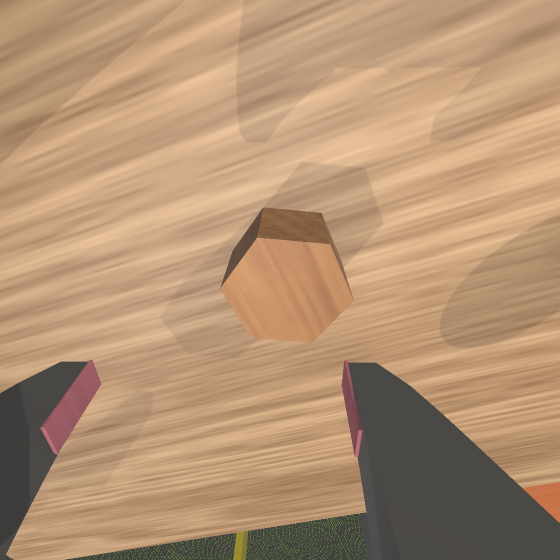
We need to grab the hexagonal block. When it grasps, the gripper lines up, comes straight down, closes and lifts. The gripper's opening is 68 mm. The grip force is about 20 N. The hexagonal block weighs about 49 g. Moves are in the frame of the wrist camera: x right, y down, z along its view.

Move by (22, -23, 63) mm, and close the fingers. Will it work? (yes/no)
yes

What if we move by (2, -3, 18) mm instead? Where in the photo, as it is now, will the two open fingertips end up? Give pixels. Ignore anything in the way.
(132, 347) and (338, 347)

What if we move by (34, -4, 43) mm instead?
(238, 333) and (408, 333)

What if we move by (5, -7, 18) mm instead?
(141, 337) and (348, 338)

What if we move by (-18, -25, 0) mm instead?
(31, 281) and (276, 281)
